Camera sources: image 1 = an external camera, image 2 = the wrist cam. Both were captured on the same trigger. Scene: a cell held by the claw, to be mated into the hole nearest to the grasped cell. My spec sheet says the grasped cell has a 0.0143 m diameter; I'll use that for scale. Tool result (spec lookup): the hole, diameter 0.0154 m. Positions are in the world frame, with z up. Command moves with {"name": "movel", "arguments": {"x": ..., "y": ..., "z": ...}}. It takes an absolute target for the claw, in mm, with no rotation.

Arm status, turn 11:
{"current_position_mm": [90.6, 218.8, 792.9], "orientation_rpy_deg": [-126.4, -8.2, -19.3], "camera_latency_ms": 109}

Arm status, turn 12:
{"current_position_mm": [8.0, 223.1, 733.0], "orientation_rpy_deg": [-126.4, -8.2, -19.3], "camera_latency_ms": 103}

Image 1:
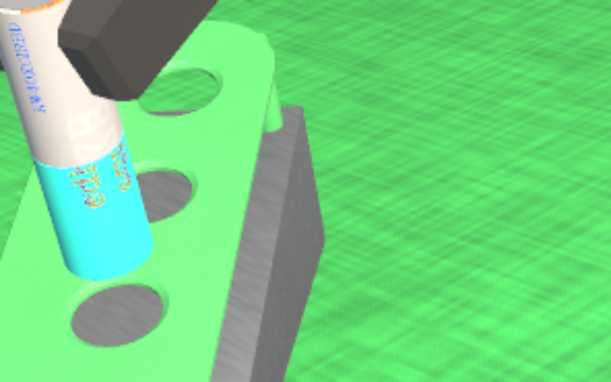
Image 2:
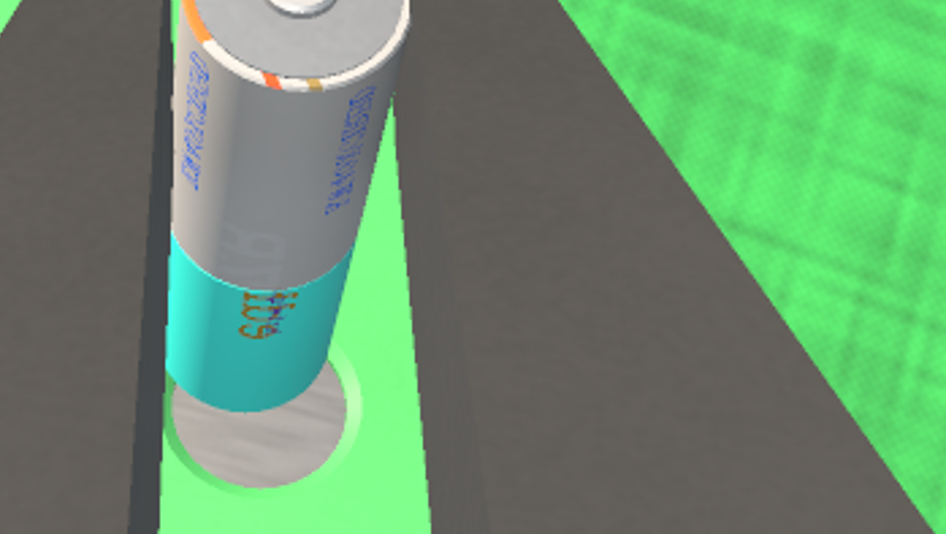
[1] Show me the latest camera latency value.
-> 103 ms
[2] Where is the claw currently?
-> [8.0, 223.1, 733.0]
